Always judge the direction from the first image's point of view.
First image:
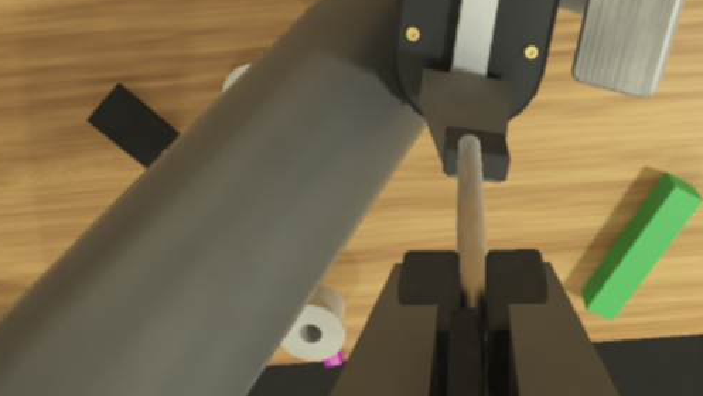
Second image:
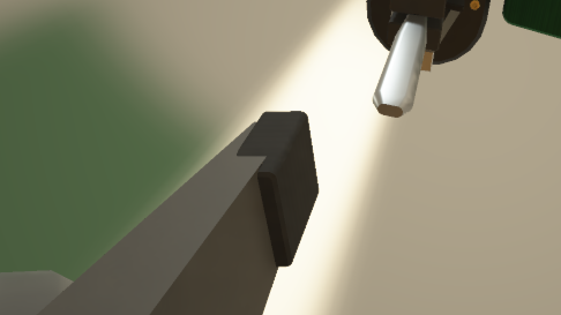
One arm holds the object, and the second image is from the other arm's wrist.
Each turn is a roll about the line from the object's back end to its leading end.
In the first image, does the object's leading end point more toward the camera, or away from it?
away
